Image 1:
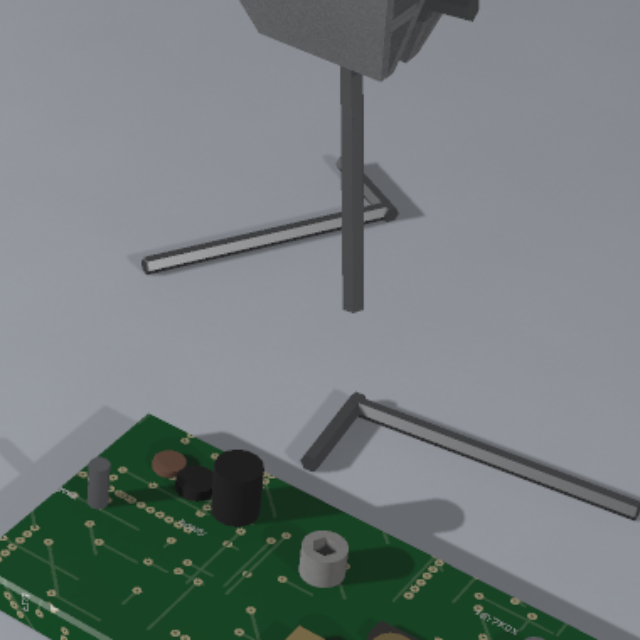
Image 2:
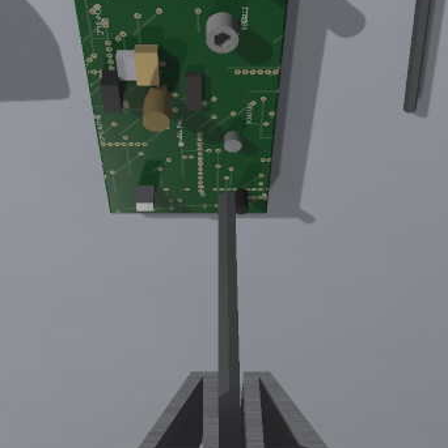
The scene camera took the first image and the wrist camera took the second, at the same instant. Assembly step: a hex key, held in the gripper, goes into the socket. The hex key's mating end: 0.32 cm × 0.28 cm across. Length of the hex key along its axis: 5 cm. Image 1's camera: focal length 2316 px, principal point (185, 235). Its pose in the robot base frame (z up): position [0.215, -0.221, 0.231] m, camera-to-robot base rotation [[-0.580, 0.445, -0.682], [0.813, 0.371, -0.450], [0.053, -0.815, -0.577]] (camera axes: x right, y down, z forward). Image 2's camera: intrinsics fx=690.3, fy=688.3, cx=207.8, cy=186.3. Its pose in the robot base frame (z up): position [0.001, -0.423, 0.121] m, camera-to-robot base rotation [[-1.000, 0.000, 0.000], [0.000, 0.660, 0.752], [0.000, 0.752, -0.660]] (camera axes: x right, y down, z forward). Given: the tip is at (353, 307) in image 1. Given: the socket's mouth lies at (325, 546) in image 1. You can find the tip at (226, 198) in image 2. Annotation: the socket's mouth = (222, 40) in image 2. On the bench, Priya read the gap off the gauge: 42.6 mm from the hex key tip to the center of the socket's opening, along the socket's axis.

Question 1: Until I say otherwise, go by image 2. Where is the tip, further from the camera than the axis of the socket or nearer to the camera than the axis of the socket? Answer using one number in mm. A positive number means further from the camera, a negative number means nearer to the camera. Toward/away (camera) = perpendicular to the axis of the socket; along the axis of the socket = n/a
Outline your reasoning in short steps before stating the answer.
Image 2: tip at (226, 198), socket at (222, 40)
Image 1: tip at (353, 307), socket at (325, 546)
Let g be the gap along the axis, d the offset away from image 2's camera, and s the offset to the right in image 2
s ≈ 0.1 mm
In image 2 it looks 25.4 mm out along the axis: 0.6 g + 0.8 d = 25.4
In image 1 it looks 31.5 mm out along the axis: 0.74 g - 0.3 d + 0.61 s = 31.5
Solving: g = 42.4 mm, d = -0.1 mm
Answer: -0.1

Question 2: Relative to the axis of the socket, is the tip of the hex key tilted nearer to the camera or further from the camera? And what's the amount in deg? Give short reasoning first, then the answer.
If it were straight, the hex key would be seen about 50° from end-on
It's seen about 43° from end-on
Its rear end leans 50 - 43 = 7° nearer to the camera, so its tip points further from the camera
Answer: 7° further
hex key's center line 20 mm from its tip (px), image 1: (352, 176)
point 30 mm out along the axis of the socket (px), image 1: (344, 382)
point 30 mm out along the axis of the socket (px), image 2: (224, 143)
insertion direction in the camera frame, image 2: [0.00, -0.75, 0.66]
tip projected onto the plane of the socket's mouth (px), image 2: (222, 39)
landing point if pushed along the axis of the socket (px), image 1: (325, 545)
